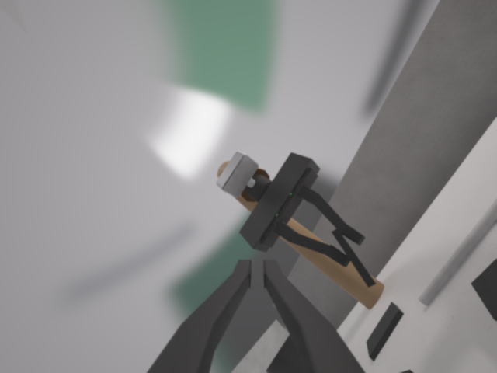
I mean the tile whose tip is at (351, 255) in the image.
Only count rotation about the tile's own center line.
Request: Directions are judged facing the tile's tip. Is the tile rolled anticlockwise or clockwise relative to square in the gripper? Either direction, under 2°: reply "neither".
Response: Clockwise
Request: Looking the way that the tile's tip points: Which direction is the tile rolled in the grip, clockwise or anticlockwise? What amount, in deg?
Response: 26° anticlockwise
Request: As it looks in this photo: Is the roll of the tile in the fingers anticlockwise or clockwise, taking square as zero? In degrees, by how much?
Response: 26° clockwise
